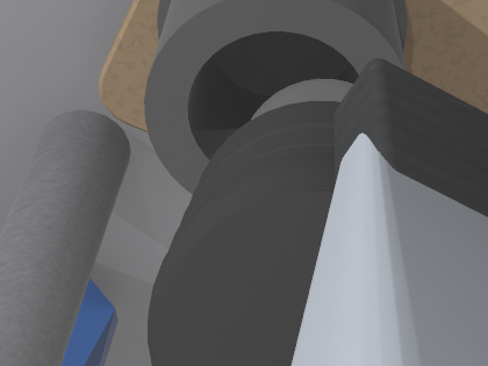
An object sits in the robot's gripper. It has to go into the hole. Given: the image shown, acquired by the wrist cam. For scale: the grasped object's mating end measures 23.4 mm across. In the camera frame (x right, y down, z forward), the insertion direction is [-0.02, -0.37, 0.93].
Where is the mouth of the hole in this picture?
[278, 112]
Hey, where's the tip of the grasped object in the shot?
[324, 160]
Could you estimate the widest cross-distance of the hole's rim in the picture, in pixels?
180 px
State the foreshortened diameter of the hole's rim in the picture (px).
155 px
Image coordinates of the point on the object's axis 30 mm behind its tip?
[320, 241]
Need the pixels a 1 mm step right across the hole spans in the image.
6.8
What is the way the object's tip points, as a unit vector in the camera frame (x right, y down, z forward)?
[0.00, -0.08, 1.00]
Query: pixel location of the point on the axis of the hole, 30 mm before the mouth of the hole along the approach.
[271, 245]
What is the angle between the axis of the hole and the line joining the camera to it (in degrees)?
32°
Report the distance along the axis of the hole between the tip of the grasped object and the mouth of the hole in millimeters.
10.5 mm
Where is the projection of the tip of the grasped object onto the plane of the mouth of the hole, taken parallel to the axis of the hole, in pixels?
[323, 119]
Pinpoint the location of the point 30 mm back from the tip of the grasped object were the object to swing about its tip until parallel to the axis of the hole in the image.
[328, 316]
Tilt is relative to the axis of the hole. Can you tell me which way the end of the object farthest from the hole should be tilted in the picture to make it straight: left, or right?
Right
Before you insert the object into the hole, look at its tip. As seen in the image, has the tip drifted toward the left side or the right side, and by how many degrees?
The right side, 2 degrees
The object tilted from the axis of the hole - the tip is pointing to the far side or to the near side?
Far side
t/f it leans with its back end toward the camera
true
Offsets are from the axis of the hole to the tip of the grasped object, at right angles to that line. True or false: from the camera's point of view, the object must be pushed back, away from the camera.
False
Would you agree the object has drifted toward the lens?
No
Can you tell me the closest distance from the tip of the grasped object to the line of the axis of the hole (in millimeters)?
6.7 mm
